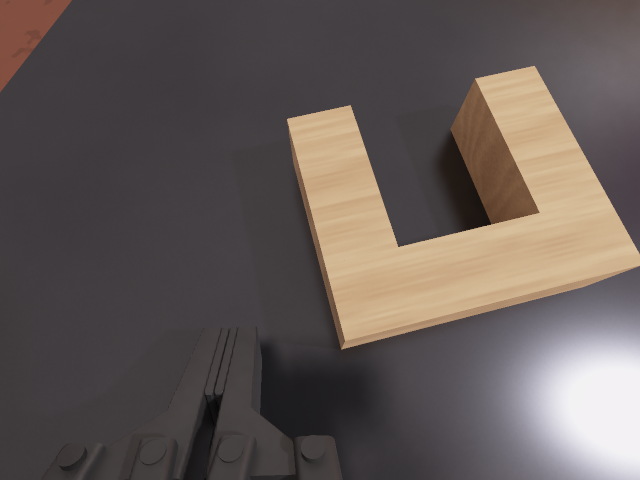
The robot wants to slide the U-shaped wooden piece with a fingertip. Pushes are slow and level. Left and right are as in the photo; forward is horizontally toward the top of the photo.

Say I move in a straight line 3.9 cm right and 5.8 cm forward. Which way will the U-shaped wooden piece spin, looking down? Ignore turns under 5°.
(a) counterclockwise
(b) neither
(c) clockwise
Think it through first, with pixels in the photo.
The push goes from (233, 344) to (368, 158).
In the photo, it goes mostly up.
The center of mass is at (445, 221).
The push's line passes left of the center of mass.
Pushing up, left of the center of mass, turns it clockwise.
Answer: c
